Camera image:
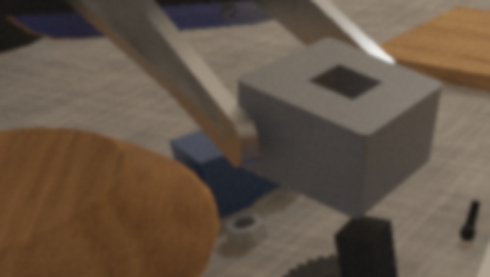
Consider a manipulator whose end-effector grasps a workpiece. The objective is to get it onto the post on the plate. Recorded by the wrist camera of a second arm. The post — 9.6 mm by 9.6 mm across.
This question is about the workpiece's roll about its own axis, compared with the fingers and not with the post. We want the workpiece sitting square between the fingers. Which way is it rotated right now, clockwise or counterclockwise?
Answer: Right now it's rotated counterclockwise, by 26°.

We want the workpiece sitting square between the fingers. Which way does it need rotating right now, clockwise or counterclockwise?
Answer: It needs rotating clockwise, by 26°.

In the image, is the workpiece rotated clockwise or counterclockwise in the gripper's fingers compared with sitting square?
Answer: counterclockwise

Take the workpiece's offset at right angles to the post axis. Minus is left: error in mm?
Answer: -3.2 mm

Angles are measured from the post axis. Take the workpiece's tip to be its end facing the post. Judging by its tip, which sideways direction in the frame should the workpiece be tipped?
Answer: Right

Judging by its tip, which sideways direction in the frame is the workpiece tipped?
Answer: Left

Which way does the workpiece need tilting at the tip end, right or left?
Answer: Right

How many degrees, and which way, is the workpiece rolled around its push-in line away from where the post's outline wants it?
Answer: 5° clockwise.

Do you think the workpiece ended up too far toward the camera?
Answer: No

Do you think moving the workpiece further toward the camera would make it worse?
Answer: No

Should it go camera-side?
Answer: Yes.

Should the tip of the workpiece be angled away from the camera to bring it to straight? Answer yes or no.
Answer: no

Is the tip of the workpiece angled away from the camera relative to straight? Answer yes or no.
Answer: yes
